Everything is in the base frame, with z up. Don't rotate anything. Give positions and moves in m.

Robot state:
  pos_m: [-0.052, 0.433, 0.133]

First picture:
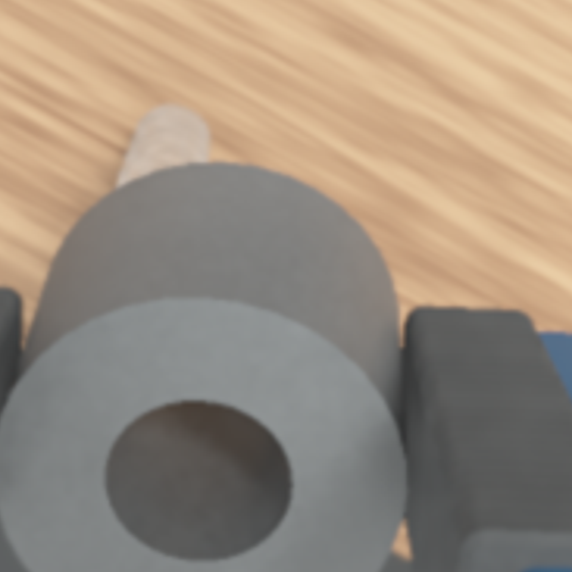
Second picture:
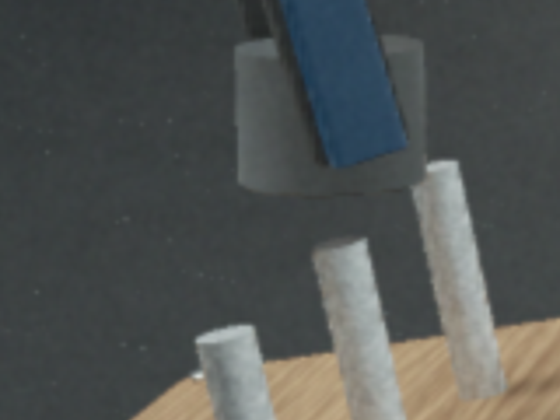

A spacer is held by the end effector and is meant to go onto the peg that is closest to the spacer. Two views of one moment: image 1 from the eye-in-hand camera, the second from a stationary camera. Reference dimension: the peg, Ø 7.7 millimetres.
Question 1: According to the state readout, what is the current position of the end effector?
[-0.052, 0.433, 0.133]
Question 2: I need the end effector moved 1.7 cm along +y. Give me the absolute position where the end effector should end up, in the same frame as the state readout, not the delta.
[-0.052, 0.450, 0.133]
